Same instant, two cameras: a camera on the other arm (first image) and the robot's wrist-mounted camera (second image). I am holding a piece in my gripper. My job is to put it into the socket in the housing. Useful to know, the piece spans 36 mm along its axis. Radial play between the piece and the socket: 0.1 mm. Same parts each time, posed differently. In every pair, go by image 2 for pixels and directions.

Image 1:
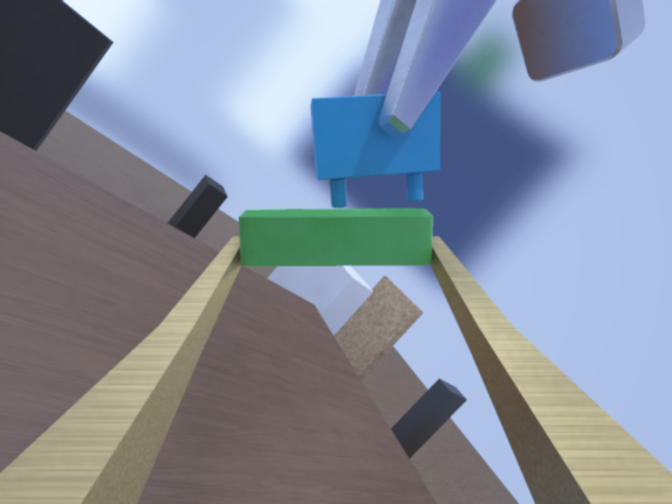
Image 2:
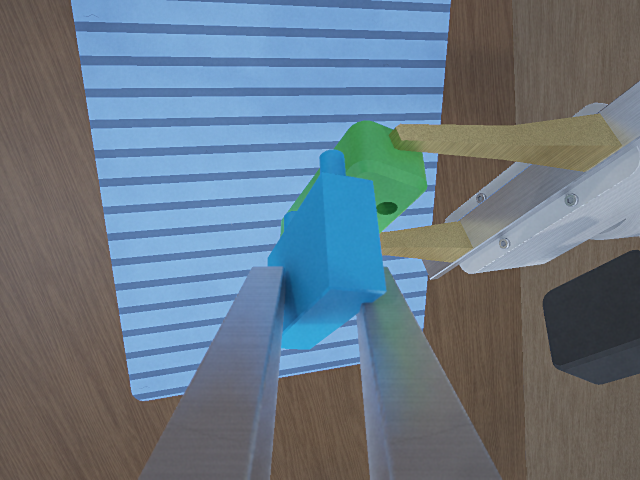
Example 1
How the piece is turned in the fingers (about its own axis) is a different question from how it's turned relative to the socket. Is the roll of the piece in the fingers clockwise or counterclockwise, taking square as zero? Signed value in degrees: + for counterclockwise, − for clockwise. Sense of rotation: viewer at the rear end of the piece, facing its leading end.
-20.6
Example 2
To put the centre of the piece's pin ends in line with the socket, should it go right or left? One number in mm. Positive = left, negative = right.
-13.5
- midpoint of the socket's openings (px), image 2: (360, 233)
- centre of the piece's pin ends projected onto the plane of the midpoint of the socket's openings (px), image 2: (311, 183)
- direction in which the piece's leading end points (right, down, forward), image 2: [-0.05, -0.89, 0.45]
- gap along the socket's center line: 1.5 mm

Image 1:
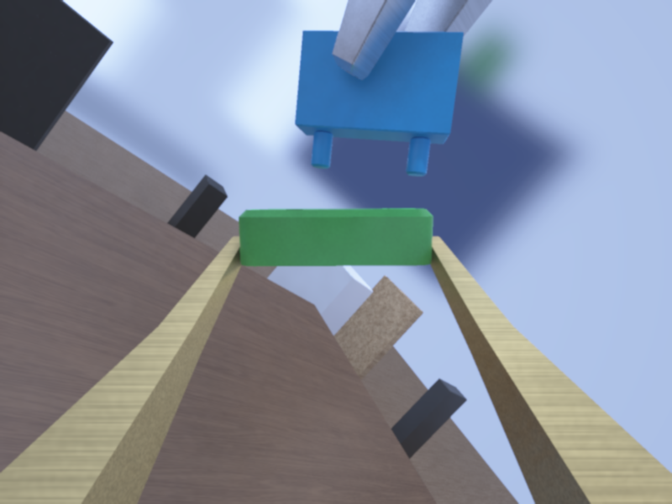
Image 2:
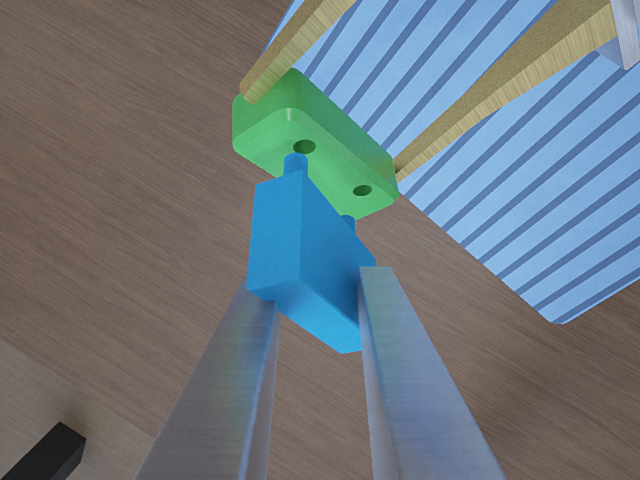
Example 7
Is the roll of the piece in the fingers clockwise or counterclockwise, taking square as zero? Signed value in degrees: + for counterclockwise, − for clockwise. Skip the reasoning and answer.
26.7
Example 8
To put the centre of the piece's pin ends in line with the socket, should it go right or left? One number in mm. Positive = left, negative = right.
-4.2
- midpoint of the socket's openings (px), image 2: (335, 170)
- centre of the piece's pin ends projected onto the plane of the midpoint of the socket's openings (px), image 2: (319, 157)
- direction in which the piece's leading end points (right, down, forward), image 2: [0.00, -0.85, 0.53]
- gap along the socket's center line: 11.1 mm

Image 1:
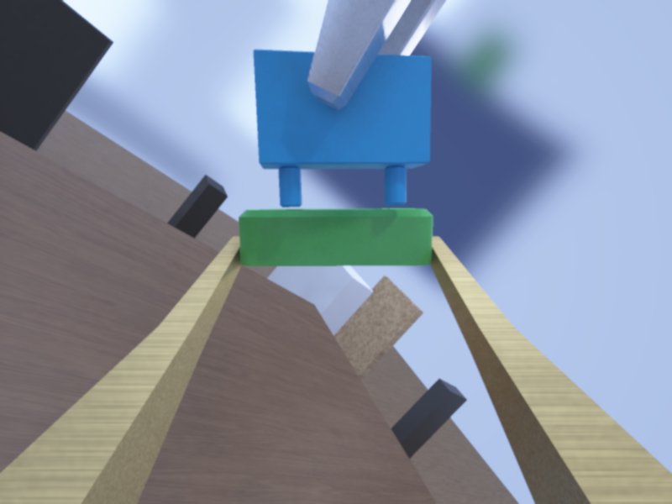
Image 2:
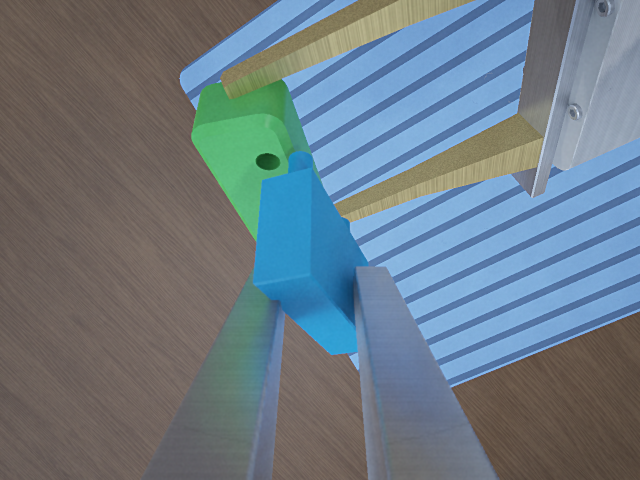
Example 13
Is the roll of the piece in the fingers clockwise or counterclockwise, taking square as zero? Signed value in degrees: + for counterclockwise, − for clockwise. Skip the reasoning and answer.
20.9
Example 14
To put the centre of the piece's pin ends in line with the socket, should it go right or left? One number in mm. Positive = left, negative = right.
9.7
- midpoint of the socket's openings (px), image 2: (284, 197)
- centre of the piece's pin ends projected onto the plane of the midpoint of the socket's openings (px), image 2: (322, 189)
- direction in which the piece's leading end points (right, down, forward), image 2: [0.00, -0.84, 0.54]
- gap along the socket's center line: 1.0 mm

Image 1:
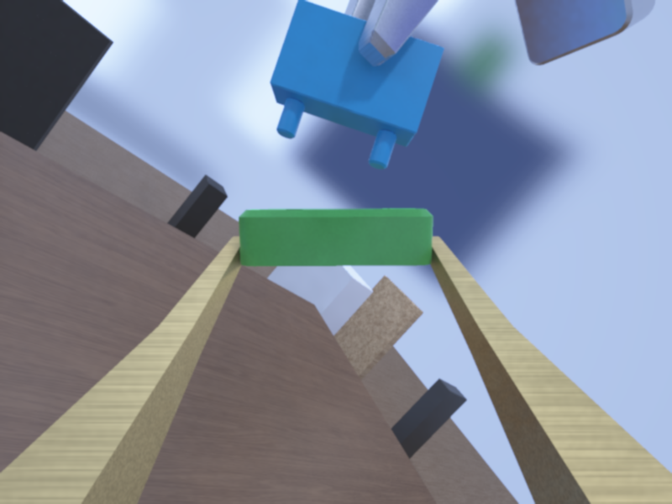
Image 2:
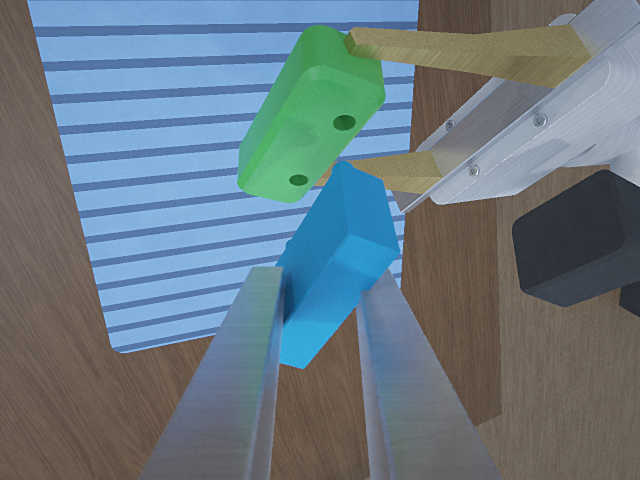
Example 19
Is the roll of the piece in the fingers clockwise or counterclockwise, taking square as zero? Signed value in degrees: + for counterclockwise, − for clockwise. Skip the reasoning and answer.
-27.1
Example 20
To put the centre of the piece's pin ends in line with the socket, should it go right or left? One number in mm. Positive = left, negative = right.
-1.2
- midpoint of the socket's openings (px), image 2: (319, 154)
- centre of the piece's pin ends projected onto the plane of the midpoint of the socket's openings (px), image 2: (315, 159)
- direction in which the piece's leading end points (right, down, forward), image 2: [-0.04, -0.66, 0.75]
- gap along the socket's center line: 17.0 mm

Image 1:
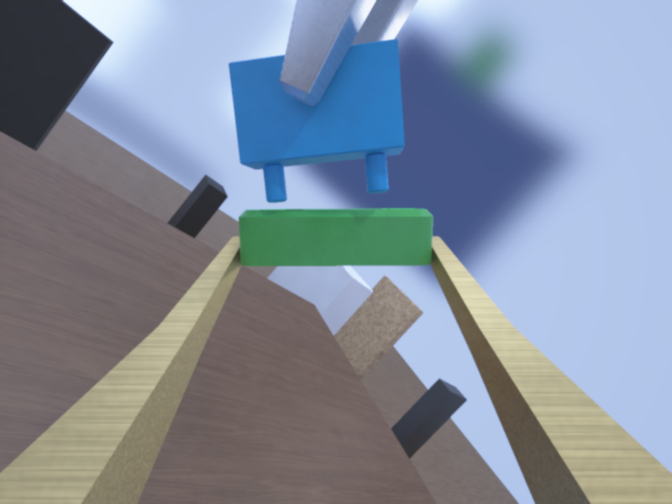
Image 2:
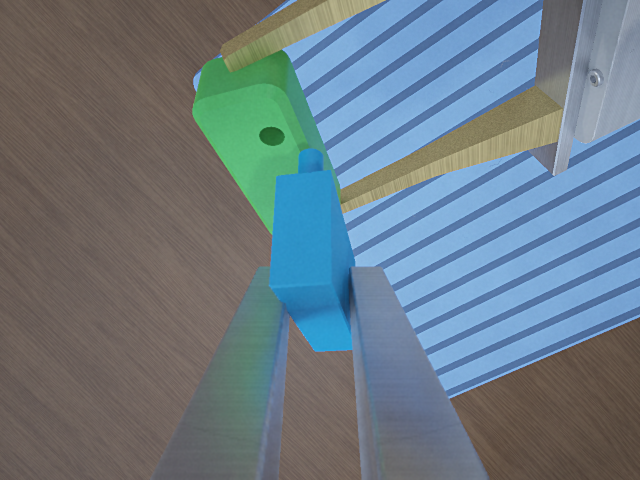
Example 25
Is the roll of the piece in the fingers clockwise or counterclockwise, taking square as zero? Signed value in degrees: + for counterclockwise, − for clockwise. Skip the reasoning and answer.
10.6
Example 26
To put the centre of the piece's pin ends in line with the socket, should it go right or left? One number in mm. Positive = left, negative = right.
7.8
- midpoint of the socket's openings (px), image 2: (291, 175)
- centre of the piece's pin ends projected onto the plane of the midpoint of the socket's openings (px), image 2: (322, 180)
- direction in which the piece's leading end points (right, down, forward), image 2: [0.01, -0.87, 0.49]
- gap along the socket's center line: 3.3 mm

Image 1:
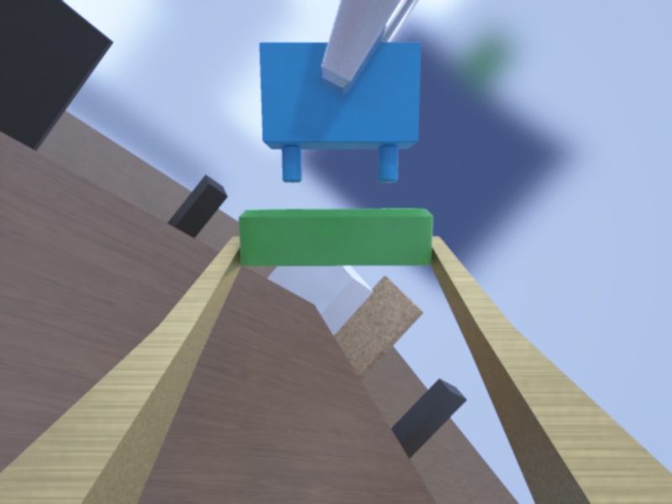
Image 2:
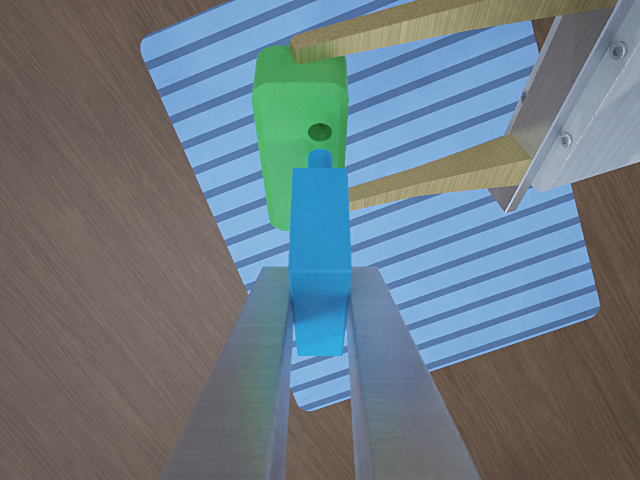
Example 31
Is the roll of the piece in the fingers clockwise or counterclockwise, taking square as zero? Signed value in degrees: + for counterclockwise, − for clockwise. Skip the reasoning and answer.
0.0
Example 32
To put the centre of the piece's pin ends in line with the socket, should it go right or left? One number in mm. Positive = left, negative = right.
0.0
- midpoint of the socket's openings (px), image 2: (319, 171)
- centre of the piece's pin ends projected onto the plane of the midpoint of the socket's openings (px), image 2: (319, 171)
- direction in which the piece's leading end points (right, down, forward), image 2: [0.00, -0.83, 0.57]
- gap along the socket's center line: 7.9 mm
